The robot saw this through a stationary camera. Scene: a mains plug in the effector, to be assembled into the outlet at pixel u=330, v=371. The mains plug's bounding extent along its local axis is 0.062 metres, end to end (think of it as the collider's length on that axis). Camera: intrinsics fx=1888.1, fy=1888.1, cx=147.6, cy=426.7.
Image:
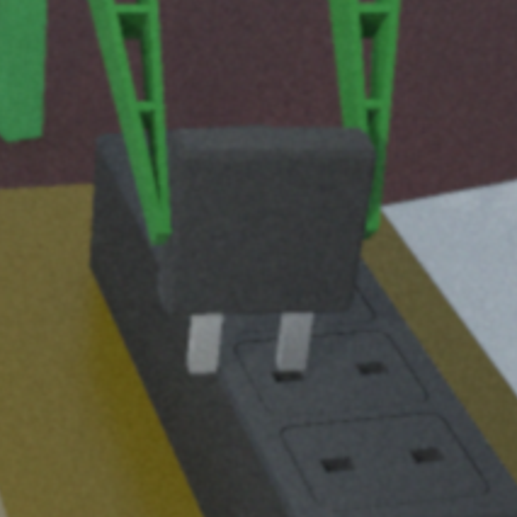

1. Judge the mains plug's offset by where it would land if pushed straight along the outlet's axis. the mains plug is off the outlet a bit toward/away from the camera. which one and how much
toward, 6 mm
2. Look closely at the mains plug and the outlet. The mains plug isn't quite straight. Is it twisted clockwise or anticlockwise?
clockwise
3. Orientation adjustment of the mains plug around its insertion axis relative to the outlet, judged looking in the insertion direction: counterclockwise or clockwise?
counterclockwise
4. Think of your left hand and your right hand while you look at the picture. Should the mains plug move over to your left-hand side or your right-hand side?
It should move over to the right-hand side.
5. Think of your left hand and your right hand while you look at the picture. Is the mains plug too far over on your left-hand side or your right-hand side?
It's too far over on the left-hand side.
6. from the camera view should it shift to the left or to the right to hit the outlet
to the right
